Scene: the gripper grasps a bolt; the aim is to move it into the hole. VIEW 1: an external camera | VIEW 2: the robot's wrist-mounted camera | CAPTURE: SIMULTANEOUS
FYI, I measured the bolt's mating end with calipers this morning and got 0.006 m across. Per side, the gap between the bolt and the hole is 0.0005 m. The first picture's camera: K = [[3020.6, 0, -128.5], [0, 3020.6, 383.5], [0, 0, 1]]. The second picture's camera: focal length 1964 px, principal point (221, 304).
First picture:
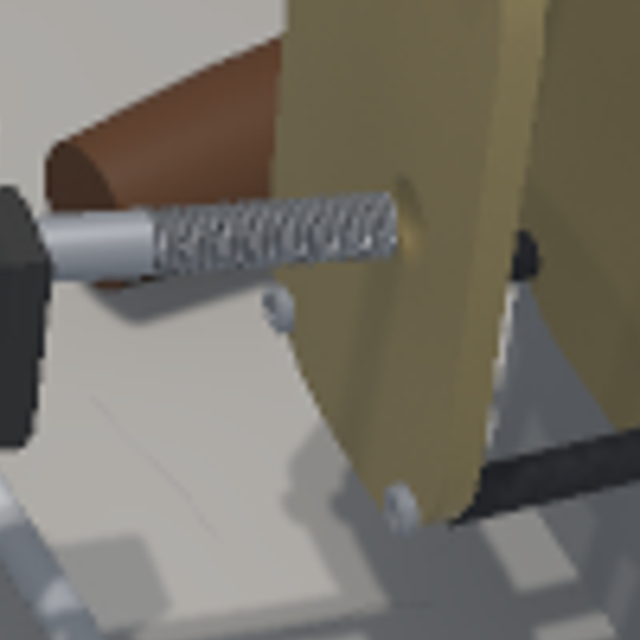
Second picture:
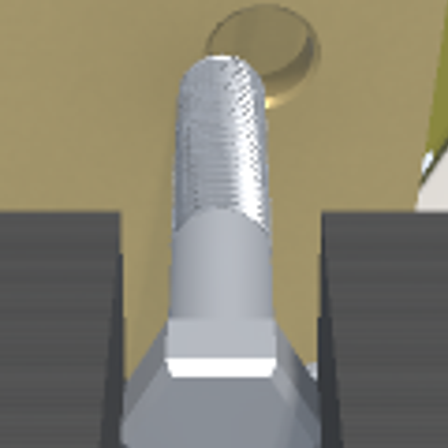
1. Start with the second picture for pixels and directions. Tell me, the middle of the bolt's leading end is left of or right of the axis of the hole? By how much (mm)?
3 mm left
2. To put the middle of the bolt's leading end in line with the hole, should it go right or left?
Right
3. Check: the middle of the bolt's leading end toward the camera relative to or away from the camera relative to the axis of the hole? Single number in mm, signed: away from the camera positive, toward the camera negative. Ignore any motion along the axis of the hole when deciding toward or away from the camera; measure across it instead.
2
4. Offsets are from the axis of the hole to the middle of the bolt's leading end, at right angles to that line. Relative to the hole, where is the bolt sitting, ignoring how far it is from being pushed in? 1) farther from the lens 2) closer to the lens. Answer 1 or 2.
1
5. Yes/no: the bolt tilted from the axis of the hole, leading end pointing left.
No
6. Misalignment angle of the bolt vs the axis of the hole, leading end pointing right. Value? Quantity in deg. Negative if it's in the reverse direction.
3.5
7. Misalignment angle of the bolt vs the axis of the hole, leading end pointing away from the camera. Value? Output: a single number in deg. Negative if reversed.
6.9
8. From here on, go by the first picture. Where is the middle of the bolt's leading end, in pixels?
(386, 225)
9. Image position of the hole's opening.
(406, 220)
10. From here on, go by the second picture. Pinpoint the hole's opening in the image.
(262, 57)
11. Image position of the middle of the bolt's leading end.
(221, 93)
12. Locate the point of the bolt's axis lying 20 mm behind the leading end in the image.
(221, 237)
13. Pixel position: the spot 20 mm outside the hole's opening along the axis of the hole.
(294, 228)
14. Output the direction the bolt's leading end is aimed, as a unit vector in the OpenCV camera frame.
[0.00, -0.52, 0.86]
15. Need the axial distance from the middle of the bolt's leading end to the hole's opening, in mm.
1
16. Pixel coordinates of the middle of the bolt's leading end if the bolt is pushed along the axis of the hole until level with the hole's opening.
(220, 89)
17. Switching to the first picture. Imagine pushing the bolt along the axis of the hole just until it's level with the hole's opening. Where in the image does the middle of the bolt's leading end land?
(391, 224)
